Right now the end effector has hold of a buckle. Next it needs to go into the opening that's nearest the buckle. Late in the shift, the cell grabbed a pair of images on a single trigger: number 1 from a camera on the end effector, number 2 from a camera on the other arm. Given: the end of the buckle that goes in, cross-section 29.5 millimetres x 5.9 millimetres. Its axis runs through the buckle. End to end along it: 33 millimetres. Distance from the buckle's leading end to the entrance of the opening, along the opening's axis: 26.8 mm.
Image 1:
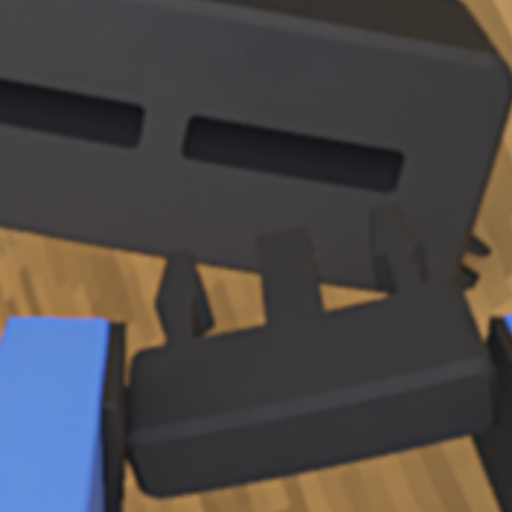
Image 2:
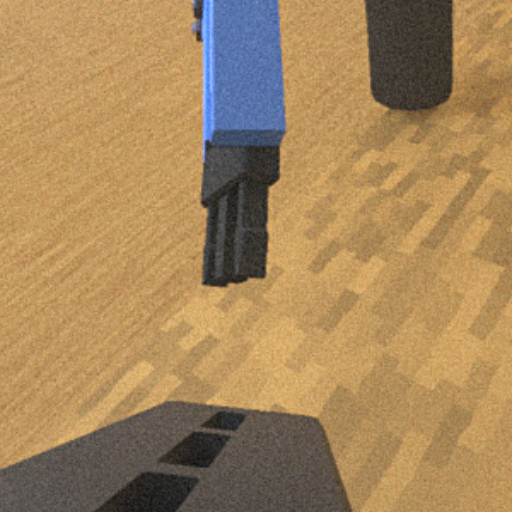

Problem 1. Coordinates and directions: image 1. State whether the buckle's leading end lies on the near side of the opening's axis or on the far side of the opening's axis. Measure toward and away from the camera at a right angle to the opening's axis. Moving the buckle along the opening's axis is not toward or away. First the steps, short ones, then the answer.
Image 1: leading end at x=285, y=250, opening at x=294, y=155
Image 2: leading end at x=230, y=281, opening at x=226, y=419
Let g be the gap along the axis, d the offset away from image 1's camera, and s the offset to the right in image 1
s ≈ -2.6 mm
In image 1 it looks 10.5 mm out along the axis: 0.43 g + 0.9 d + 0.02 s = 10.5
In image 2 it looks 26.3 mm out along the axis: 0.99 g + 0.03 d + 0.1 s = 26.3
Solving: g = 26.9 mm, d = -1.1 mm
Answer: near side
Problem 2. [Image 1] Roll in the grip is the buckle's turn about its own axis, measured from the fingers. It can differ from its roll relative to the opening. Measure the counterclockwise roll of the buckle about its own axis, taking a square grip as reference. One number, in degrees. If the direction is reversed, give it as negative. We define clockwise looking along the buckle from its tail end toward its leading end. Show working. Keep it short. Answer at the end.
Across its leading end, its midline runs from x=172, y=274 to x=400, y=223
Square in the fingers, that would run from x=168, y=249 to x=401, y=249
So it's rolled about 15° counterclockwise
Answer: 15
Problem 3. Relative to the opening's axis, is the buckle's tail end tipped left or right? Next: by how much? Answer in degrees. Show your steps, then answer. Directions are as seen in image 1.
Leading end at x=285, y=250
30 mm back along its center line: x=311, y=417
If it were straight, that would be at x=304, y=415
The difference has a component of 6.7 px right
At about 11.15 px/mm, that's 6.7 / 11.15 = 0.6 mm
Its tail end leans asin(0.6 / 30) = 1° that way, so its leading end points left
Answer: right, 1°
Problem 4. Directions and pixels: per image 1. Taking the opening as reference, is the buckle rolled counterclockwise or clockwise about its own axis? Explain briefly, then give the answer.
Across its leading end, its midline runs from x=172, y=274 to x=400, y=223
Matched to the opening, that would run from x=170, y=232 to x=397, y=266
So it's rolled about 25° counterclockwise
Answer: counterclockwise
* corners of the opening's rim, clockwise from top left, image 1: x=189, y=113, x=407, y=151, x=394, y=194, x=179, y=158
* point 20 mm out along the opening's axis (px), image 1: x=305, y=227
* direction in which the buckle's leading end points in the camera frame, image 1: [0.00, -0.30, 0.95]
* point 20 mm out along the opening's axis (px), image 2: x=231, y=315
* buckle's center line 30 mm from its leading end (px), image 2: x=238, y=151
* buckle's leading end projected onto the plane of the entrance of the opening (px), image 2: x=223, y=421
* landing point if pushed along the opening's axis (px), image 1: x=274, y=150
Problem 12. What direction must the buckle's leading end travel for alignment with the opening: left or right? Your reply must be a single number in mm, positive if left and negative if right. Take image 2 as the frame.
-0.5
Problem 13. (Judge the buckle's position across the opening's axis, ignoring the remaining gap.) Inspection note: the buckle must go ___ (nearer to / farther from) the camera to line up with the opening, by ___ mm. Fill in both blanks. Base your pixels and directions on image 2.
Farther from, 2.8 mm
